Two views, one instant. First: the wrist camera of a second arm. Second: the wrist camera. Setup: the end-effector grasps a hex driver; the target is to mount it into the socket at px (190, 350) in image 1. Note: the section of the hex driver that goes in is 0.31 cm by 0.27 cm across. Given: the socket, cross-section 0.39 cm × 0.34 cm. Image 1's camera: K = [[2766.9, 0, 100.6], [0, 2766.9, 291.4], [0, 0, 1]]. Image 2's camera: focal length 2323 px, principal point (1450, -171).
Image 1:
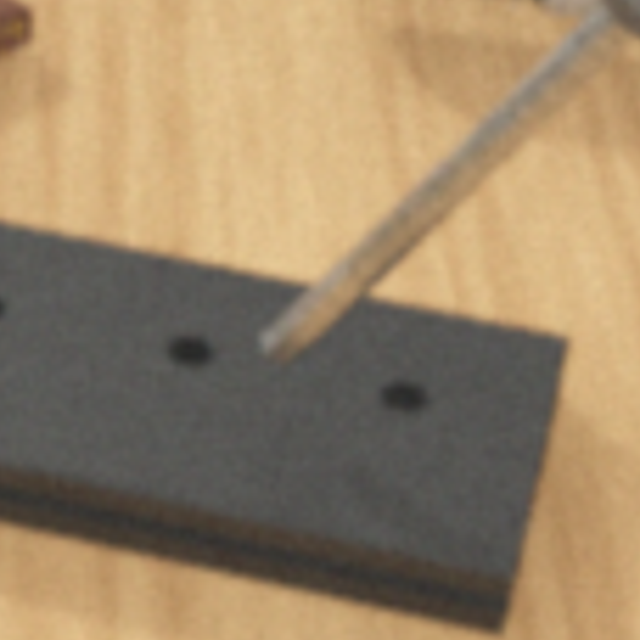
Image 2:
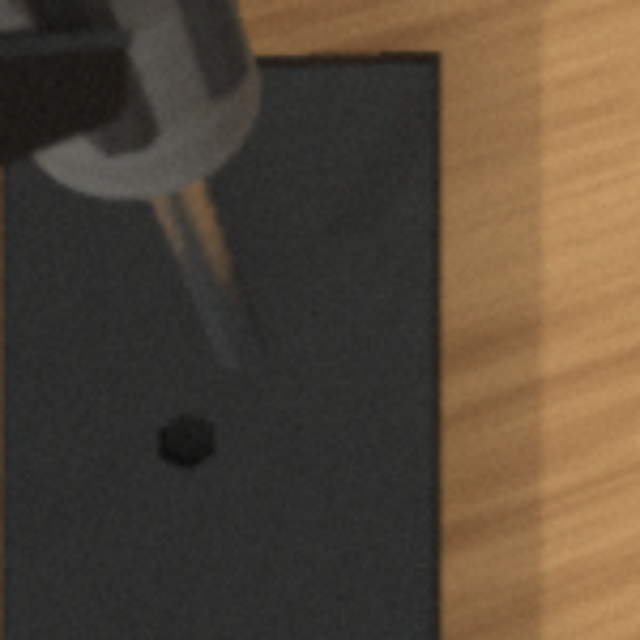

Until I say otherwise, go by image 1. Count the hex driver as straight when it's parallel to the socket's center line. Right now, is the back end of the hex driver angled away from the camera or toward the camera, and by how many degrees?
Toward the camera, 4 degrees

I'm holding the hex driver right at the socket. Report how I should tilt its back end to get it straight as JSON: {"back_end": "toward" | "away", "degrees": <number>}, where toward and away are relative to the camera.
{"back_end": "away", "degrees": 4}

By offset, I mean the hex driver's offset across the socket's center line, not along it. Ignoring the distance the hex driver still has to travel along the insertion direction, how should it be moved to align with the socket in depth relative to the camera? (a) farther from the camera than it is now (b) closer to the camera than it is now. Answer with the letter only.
a

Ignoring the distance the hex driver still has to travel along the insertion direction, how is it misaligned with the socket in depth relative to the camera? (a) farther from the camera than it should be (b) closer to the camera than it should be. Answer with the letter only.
b

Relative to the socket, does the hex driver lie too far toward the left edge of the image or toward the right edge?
It lies too far toward the right edge.

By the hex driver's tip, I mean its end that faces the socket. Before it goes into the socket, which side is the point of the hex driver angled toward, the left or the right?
It's angled toward the left.

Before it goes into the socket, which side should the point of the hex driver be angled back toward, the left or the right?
It should be angled back toward the right.
